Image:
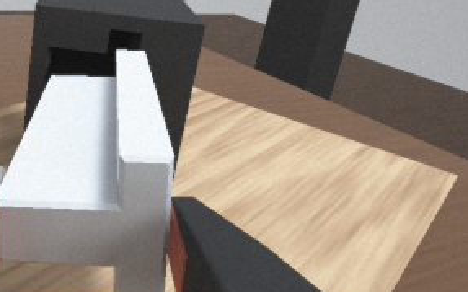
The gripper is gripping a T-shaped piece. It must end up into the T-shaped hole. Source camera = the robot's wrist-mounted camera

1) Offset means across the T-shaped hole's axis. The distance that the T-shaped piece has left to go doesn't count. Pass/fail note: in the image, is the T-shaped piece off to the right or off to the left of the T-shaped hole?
Off to the right
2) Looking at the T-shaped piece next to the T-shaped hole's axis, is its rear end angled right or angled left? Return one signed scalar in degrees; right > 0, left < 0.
-2.4
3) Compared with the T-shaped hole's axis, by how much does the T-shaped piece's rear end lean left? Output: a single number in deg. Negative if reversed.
2.4
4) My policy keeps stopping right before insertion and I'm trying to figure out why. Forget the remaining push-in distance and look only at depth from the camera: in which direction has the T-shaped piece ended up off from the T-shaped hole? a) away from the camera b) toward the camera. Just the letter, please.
a
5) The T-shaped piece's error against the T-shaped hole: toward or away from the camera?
Away
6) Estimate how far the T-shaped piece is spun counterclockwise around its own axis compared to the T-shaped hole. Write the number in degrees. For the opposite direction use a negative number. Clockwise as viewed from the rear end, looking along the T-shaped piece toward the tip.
6.3
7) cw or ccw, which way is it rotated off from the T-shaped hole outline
ccw
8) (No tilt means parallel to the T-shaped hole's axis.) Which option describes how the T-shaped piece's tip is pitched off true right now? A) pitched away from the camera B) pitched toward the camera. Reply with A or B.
A
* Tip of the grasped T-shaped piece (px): x=96, y=93
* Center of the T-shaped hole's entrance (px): x=90, y=71
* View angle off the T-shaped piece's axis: 14.9°
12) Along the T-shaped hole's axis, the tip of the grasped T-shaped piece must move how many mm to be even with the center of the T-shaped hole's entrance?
Can't tell exactly at this size: roughly 1 to 29 mm. A closer look would help.
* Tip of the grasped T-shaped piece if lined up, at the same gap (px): x=91, y=88
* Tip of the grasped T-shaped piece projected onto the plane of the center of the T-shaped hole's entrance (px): x=95, y=76
